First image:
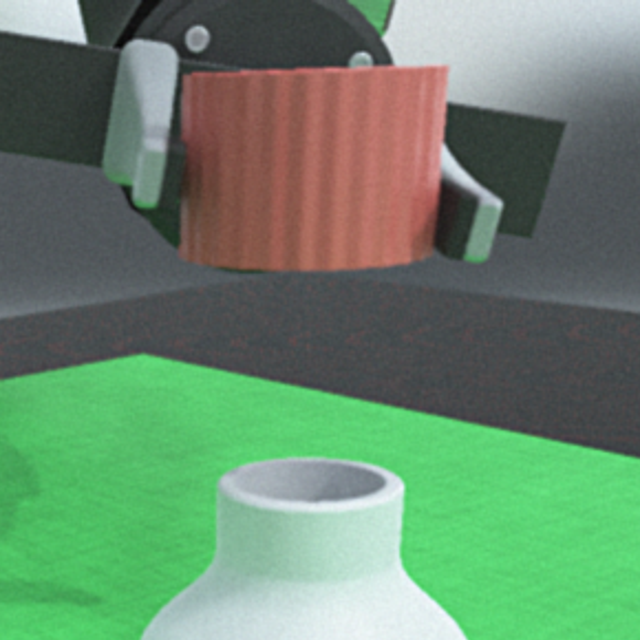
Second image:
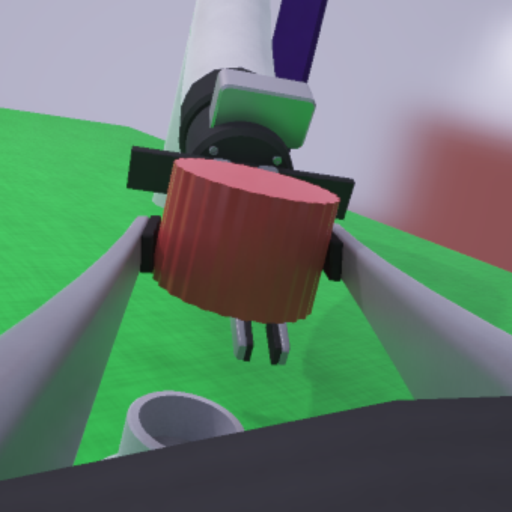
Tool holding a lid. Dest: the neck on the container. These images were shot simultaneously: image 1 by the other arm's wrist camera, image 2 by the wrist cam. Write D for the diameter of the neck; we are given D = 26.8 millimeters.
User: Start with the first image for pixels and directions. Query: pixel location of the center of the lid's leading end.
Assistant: [304, 253]
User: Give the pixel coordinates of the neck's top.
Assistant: [309, 480]
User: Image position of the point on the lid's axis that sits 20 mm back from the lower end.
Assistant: [311, 98]
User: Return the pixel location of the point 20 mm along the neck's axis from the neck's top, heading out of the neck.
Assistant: [315, 343]
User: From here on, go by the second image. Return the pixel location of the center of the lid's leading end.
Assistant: [231, 287]
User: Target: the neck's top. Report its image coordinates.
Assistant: [188, 423]
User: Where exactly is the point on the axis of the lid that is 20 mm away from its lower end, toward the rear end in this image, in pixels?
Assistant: [252, 194]
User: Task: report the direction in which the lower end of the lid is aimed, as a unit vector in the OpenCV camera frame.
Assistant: [-0.21, 0.97, 0.12]
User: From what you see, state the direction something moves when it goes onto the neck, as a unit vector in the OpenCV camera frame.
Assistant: [-0.22, 0.97, 0.12]
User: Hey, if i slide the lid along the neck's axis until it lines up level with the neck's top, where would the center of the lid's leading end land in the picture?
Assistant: [196, 428]
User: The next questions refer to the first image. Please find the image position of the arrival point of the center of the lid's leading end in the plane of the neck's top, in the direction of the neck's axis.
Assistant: [295, 479]
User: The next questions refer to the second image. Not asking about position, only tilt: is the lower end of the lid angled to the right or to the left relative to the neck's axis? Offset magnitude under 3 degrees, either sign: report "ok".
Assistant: ok
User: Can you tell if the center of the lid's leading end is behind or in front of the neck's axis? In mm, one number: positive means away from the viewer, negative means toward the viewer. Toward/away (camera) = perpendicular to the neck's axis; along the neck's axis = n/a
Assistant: -0.8
